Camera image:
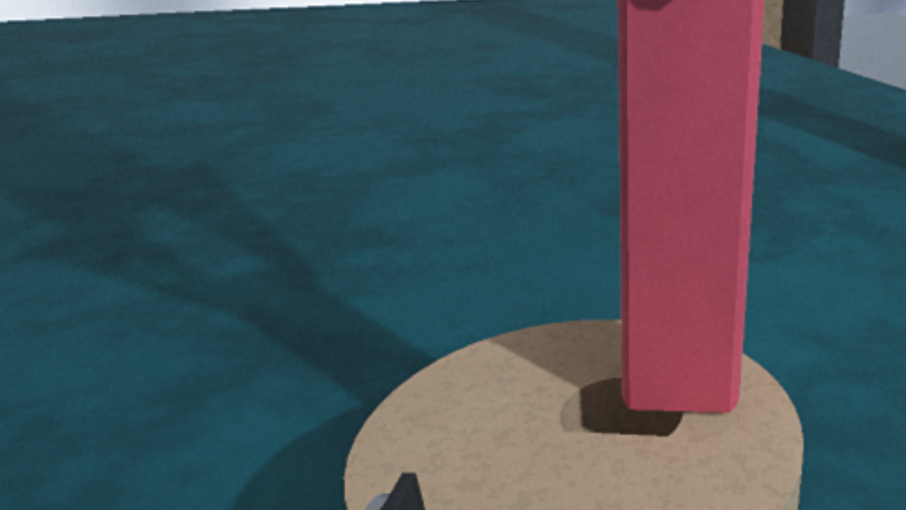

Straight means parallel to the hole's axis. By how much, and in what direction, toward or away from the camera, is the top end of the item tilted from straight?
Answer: 4° away from the camera
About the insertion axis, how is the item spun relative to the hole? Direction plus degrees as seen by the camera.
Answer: CCW 3°
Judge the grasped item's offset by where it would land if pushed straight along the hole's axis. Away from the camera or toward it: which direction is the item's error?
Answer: Away from the camera.
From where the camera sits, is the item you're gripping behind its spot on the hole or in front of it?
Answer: Behind
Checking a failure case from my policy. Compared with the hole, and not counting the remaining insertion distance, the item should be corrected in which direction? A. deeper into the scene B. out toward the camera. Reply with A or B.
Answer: B
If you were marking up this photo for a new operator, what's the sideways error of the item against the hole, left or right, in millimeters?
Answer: Right, 14 mm
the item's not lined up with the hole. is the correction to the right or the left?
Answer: to the left
